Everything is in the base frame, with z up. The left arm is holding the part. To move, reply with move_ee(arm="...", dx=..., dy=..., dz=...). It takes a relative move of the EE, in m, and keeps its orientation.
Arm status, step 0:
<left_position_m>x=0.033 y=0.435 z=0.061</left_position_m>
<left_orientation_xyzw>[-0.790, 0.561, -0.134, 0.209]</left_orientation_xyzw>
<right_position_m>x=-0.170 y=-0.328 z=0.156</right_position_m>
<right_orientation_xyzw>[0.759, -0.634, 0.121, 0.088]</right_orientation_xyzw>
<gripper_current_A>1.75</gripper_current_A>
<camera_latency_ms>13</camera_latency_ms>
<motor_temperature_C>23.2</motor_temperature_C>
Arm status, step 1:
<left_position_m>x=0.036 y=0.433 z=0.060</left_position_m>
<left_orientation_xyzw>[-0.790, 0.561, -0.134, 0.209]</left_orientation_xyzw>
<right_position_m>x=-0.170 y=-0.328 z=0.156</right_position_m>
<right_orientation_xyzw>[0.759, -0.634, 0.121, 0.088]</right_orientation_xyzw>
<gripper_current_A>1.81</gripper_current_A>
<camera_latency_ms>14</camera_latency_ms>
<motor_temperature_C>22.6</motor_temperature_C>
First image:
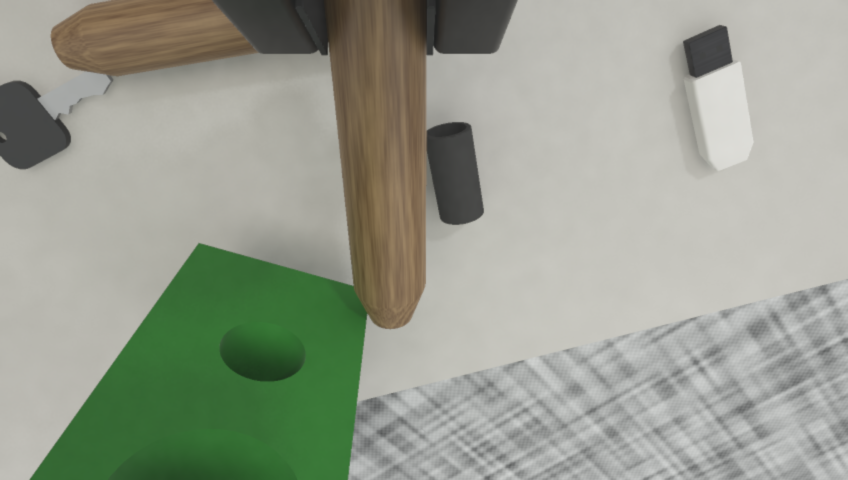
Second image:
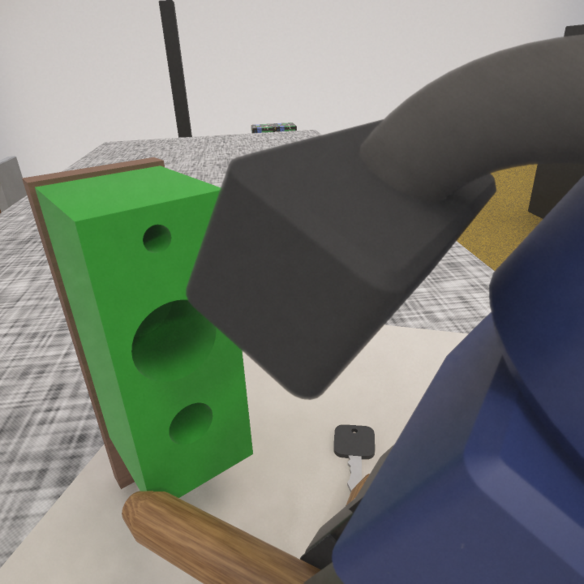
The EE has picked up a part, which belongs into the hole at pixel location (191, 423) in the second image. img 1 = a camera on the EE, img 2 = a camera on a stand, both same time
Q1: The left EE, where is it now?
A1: x=0.036 y=0.433 z=0.060
